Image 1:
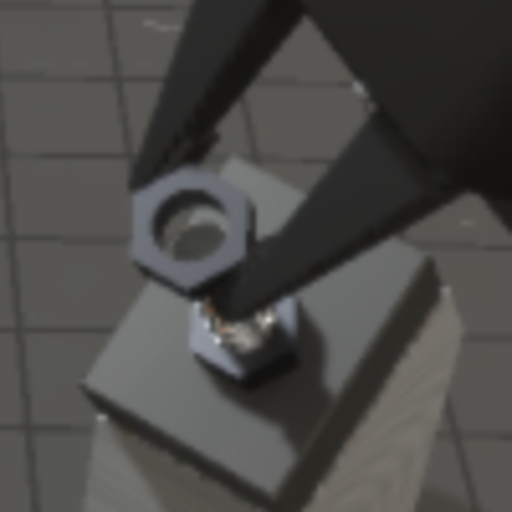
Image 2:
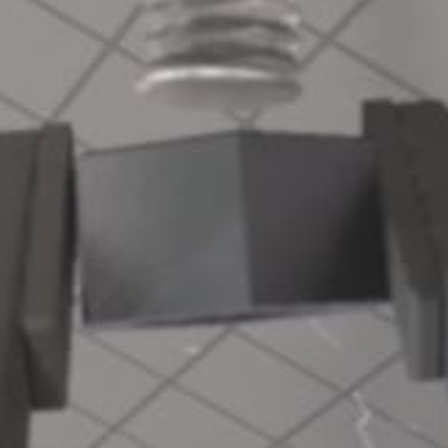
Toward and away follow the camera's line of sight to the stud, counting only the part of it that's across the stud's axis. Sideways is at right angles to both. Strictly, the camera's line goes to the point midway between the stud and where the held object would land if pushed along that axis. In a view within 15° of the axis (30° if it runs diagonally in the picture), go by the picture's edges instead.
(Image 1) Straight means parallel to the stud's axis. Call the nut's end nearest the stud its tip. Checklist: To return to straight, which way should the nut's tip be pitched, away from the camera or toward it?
The tip should be pitched 5° toward the camera.
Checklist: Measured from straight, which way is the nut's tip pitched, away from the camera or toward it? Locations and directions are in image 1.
The tip is pitched 5° away from the camera.
